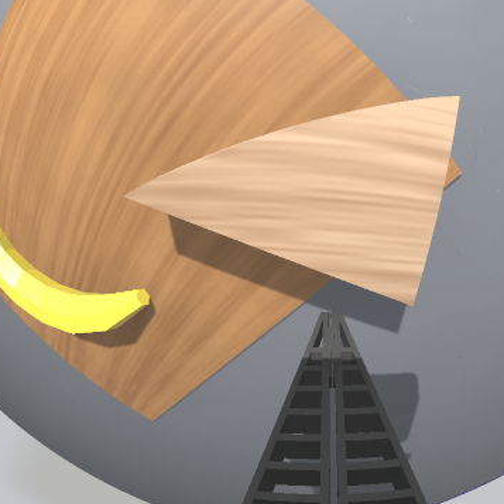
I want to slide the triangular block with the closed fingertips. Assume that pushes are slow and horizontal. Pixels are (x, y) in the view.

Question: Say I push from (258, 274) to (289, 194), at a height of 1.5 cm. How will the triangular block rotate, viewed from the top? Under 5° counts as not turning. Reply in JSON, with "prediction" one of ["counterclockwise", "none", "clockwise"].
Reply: {"prediction": "clockwise"}
